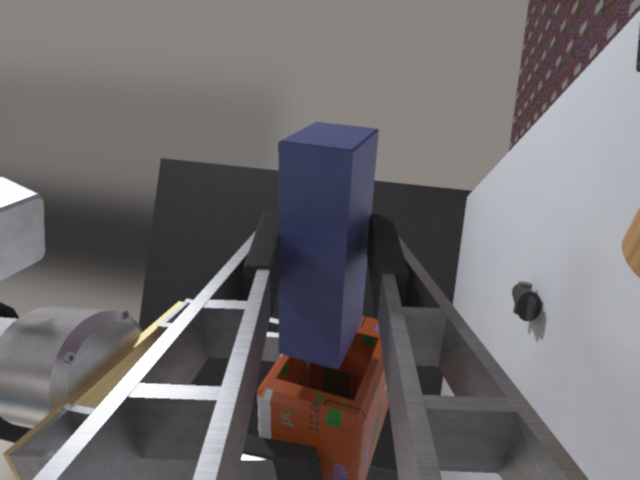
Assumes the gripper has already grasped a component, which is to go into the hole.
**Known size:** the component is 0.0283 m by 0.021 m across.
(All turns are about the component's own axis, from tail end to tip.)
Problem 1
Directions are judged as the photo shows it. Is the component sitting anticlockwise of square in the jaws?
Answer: No
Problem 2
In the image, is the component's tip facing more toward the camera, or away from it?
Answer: Away
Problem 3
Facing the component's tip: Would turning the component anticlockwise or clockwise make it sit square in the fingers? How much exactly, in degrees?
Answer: 18.3 deg clockwise
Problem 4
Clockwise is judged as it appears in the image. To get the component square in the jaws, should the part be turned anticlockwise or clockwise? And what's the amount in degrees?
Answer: 18.3 deg anticlockwise
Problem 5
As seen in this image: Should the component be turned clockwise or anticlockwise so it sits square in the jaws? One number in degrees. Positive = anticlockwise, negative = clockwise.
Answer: 18.3
